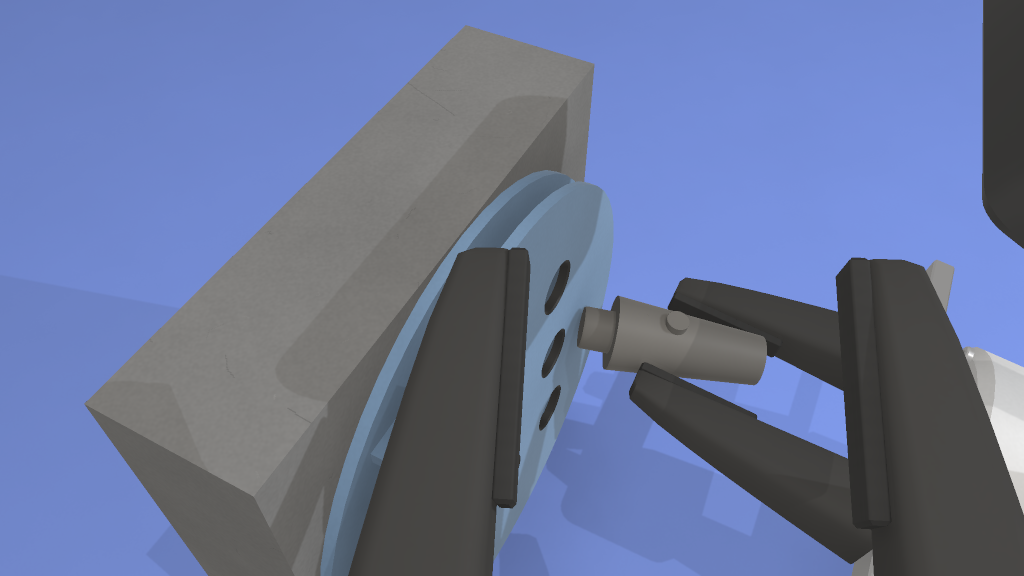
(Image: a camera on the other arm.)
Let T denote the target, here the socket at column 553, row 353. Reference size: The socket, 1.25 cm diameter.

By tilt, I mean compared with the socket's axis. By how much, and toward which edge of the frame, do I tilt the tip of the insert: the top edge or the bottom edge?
11.7° toward the top edge

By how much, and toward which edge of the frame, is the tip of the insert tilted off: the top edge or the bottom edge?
11.7° toward the bottom edge

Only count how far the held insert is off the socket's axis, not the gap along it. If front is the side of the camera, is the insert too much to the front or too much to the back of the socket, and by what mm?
Too much to the back, 8 mm.

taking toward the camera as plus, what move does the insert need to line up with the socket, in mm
+8 mm

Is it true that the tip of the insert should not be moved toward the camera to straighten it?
Yes

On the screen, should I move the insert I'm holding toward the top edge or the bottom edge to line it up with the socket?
bottom

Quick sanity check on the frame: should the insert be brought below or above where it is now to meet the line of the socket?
Below

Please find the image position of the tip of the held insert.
(581, 326)

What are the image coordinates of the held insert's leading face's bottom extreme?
(577, 346)

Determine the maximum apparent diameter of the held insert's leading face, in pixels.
40 px

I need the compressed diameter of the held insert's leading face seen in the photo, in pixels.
5 px

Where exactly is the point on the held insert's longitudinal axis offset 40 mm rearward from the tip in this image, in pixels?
(732, 355)

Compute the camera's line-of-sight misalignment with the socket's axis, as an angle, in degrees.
76.7 deg

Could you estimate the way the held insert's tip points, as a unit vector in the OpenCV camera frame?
[-0.98, -0.19, -0.03]

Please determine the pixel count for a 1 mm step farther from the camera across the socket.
0.9

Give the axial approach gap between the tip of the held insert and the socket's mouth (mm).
2 mm

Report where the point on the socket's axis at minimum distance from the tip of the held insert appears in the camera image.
(561, 356)

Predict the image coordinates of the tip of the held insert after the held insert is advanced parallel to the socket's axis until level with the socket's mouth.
(573, 323)

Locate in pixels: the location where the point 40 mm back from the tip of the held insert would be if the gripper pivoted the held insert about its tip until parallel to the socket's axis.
(731, 387)
